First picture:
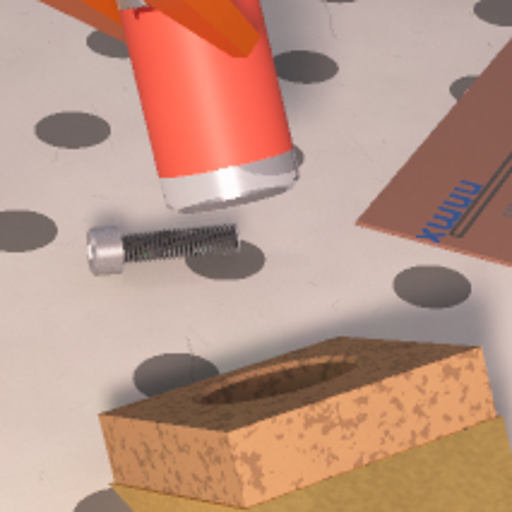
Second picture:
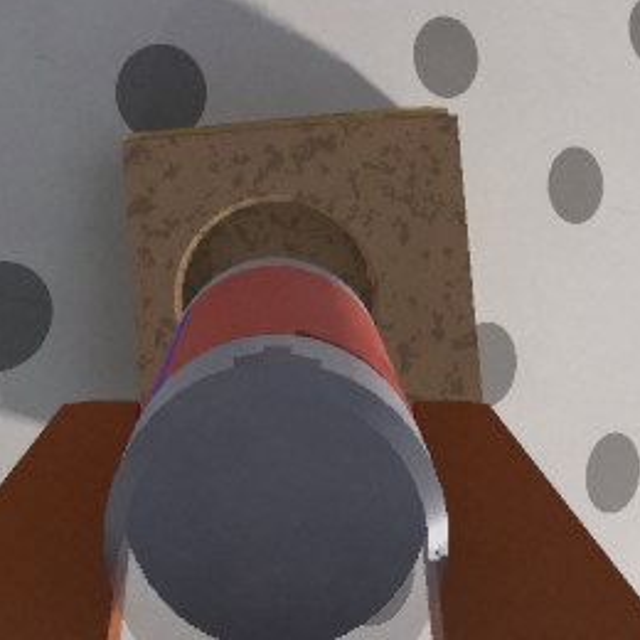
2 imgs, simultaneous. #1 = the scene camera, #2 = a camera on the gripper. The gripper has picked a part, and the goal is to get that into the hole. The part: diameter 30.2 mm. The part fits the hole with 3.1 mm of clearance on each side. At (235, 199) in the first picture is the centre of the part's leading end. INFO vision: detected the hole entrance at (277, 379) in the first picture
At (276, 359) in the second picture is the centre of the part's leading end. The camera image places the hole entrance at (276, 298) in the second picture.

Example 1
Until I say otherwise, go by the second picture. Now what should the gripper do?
It's lined up and straight, so push it straight in.
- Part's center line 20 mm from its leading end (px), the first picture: (214, 112)
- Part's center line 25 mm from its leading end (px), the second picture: (276, 418)
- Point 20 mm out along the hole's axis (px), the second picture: (276, 324)
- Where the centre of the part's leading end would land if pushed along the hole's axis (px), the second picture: (277, 298)
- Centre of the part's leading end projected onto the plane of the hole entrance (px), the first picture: (277, 379)

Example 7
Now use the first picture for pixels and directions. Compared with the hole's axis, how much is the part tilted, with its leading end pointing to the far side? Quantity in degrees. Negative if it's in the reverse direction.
0
